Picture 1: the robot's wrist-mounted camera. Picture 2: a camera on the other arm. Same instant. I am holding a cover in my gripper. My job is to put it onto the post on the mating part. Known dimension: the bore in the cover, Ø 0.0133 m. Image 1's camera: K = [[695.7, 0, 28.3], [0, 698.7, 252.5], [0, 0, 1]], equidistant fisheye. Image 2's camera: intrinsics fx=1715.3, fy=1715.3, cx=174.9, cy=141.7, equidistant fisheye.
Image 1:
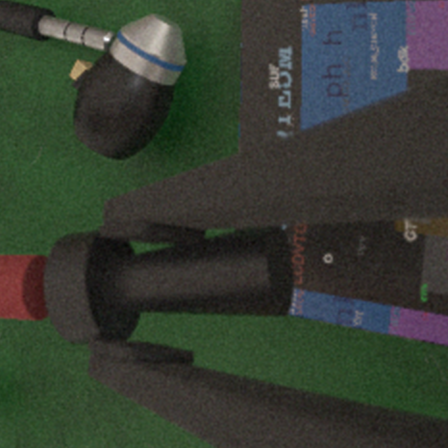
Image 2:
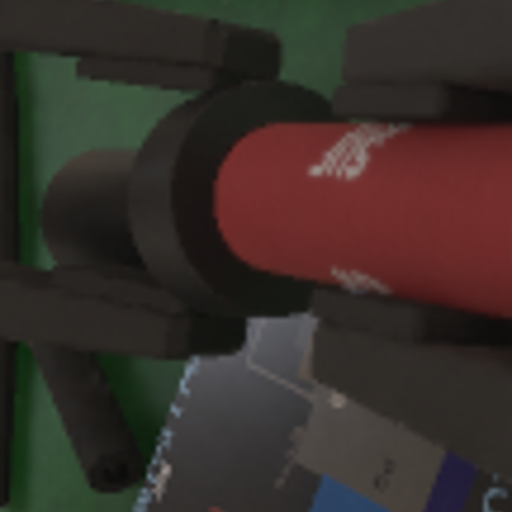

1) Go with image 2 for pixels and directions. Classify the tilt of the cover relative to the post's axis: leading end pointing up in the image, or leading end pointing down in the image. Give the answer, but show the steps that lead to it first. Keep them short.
Leading end at (277, 198)
30 mm back along its center line: (147, 214)
If it were straight, that would be at (159, 186)
The difference has a component of 28.9 px down in the image
At about 9.34 px/mm, that's 28.9 / 9.34 = 3.1 mm
Its tail end leans asin(3.1 / 30) = 6° that way, so its leading end points up in the image
So: Up
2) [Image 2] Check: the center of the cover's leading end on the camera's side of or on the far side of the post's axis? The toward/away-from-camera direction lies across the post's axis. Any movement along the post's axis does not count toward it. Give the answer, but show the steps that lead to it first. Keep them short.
Image 2: leading end at (277, 198), post at (283, 198)
Image 1: leading end at (75, 289), post at (40, 287)
Let g be the gap along the axis, d the offset away from image 2's camera, and s the offset downward in image 2
s ≈ 0.0 mm
In image 2 it looks 0.6 mm out along the axis: 0.42 g - 0.91 d = 0.6
In image 1 it looks 6.8 mm out along the axis: 0.83 g + 0.56 d + 0.02 s = 6.8
Solving: g = 6.6 mm, d = 2.4 mm
So: Far side
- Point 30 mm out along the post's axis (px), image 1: (181, 292)
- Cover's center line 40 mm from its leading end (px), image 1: (272, 270)
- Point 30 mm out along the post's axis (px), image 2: (160, 185)
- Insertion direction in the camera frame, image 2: [0.36, 0.01, -0.93]
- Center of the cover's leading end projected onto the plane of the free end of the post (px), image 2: (308, 201)
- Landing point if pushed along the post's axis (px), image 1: (47, 288)
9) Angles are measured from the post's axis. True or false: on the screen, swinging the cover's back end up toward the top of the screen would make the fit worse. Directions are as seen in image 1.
True
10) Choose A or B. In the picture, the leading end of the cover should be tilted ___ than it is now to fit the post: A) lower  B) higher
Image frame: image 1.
B
